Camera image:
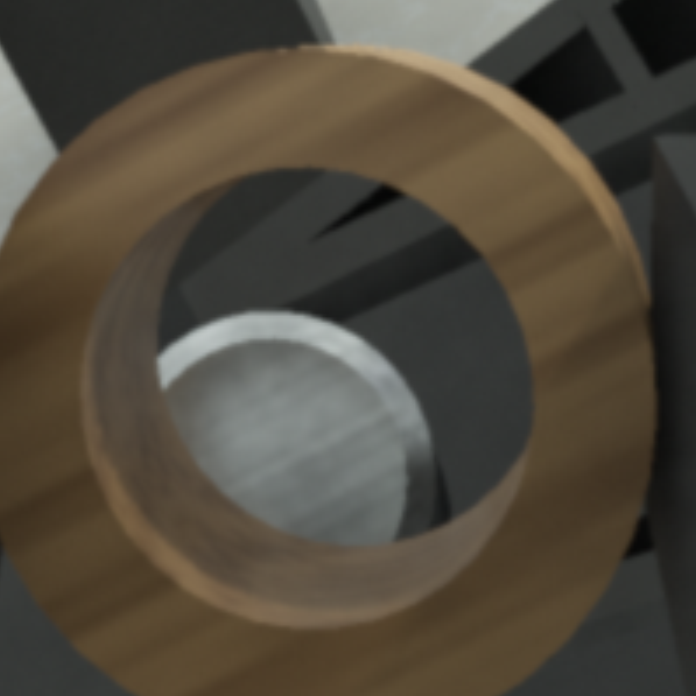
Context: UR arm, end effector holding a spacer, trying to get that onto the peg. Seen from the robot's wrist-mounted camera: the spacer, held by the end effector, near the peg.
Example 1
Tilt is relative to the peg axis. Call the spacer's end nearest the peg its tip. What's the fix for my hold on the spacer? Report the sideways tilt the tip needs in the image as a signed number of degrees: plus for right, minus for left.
-8°

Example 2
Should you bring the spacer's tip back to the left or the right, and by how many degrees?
The left, 8°

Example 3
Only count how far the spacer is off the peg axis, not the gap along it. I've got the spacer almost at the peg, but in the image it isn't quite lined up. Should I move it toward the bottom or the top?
bottom

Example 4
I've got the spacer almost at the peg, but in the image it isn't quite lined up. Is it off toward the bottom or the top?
top

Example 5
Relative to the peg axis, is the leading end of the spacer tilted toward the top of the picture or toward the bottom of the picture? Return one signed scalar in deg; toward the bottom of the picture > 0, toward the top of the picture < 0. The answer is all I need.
-14

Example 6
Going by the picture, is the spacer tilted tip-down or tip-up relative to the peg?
tip-up

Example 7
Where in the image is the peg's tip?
(269, 476)

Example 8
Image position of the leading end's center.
(351, 345)

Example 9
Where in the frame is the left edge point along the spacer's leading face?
(58, 340)

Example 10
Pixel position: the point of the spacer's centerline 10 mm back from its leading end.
(313, 386)

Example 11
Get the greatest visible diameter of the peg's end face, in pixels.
281

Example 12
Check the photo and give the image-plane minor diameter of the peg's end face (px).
273

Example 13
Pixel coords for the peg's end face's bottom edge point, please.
(268, 619)

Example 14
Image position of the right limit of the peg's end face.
(406, 476)

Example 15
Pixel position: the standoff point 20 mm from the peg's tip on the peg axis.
(255, 441)

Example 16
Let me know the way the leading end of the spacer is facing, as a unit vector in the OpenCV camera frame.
[0.15, 0.04, 0.99]

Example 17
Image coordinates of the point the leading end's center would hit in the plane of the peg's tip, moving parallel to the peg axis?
(348, 375)

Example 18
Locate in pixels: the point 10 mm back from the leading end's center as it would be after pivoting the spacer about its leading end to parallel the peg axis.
(353, 312)

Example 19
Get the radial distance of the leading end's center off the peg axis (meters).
0.005

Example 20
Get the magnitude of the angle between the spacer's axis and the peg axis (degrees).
16
